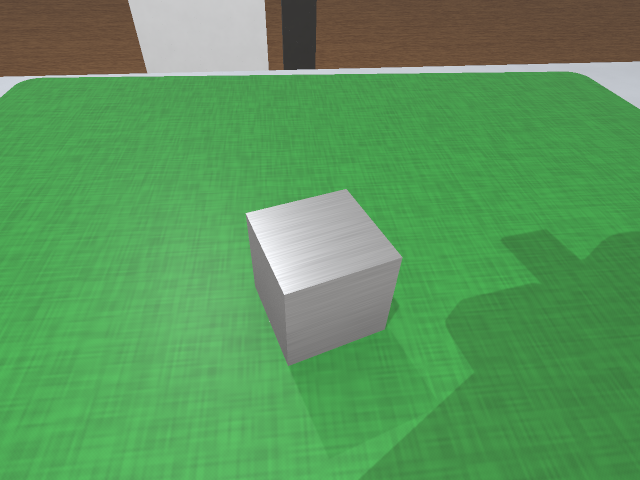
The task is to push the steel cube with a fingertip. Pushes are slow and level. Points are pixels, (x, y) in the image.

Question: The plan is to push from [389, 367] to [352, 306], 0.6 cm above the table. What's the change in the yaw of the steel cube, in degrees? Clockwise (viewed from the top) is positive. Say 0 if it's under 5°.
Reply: -29
